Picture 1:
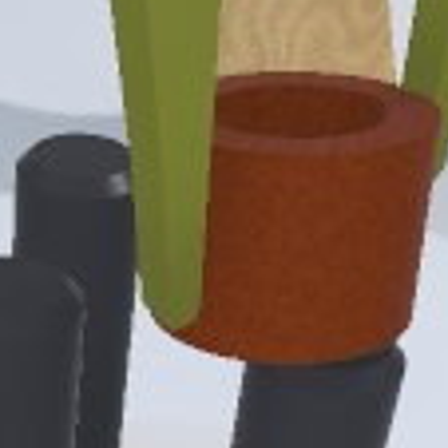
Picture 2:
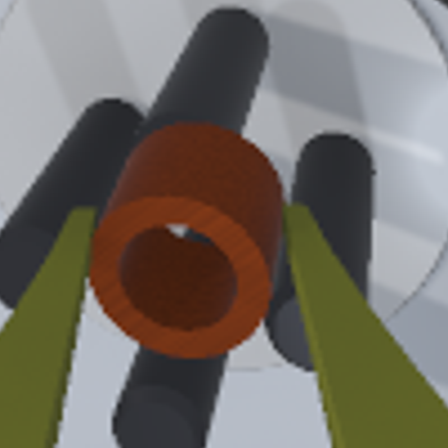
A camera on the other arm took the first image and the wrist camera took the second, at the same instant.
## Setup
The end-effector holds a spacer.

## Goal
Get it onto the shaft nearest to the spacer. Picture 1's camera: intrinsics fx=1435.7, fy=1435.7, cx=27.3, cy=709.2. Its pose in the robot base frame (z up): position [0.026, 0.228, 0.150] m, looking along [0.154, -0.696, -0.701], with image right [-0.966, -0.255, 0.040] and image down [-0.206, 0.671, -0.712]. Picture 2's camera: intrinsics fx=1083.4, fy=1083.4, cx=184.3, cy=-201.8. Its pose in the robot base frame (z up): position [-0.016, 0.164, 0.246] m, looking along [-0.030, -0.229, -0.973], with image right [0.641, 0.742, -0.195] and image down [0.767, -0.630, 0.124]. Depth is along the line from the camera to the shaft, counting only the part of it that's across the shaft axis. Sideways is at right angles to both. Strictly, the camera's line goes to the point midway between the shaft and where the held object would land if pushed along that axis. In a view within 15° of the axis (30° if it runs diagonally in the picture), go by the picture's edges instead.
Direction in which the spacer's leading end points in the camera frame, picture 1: [0.02, 0.78, 0.62]
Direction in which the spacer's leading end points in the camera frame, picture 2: [0.20, -0.25, 0.95]
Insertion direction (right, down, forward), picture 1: [-0.04, 0.71, 0.70]
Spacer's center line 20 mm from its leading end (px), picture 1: [295, 123]
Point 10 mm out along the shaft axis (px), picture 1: [347, 255]

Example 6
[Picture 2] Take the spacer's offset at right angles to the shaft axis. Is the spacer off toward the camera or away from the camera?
away from the camera

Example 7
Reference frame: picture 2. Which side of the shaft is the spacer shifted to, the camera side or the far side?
The far side, 1.5 mm.
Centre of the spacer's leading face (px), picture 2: [203, 196]
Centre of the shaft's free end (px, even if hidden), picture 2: [177, 165]
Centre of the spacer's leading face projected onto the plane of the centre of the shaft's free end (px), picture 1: [274, 335]
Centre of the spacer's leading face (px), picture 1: [279, 309]
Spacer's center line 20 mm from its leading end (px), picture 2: [179, 272]
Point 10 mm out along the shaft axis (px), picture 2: [165, 192]

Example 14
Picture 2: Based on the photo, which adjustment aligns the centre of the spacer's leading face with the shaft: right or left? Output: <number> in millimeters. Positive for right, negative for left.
-6.2

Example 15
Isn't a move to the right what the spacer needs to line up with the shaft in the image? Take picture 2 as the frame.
No
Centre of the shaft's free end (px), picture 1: [329, 337]

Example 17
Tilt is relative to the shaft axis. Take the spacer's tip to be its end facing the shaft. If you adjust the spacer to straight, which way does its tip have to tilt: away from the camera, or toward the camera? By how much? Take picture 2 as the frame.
Away from the camera, 7 degrees

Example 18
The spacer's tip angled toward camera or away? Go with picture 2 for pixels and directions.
toward
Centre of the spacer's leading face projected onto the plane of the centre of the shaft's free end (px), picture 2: [206, 187]
